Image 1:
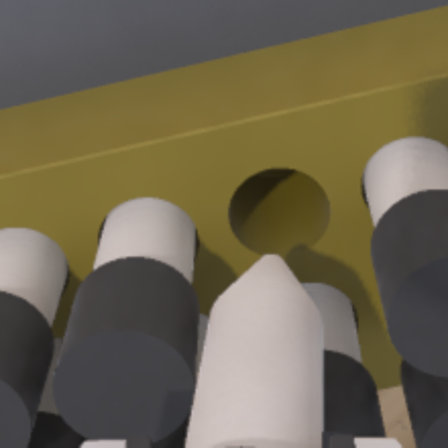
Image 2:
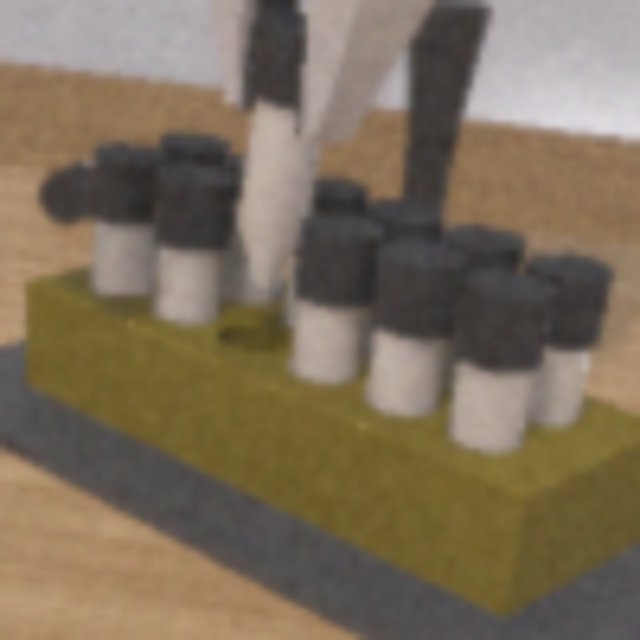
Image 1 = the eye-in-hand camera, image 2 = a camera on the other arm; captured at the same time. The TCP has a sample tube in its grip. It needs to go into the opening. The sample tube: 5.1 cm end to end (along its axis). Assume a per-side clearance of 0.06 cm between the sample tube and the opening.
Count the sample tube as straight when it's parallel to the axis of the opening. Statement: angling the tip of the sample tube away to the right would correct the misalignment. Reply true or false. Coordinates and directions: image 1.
false
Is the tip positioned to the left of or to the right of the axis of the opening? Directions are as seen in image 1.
Left
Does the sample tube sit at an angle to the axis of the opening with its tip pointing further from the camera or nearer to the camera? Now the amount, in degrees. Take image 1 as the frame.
0.0°
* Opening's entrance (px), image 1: (279, 213)
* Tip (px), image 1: (271, 265)
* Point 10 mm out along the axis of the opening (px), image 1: (282, 255)
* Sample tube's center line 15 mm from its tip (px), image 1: (263, 345)
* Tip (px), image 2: (263, 283)
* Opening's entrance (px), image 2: (253, 338)
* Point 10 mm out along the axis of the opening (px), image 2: (258, 291)
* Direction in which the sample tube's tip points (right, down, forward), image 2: [-0.15, 0.83, 0.54]
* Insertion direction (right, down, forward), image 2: [-0.09, 0.87, 0.48]
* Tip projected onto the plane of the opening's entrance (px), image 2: (257, 340)
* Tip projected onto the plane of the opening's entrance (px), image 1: (268, 213)
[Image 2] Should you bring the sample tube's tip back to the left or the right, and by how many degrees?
The right, 3.3°
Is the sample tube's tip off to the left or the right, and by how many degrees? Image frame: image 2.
The left, 3.3°
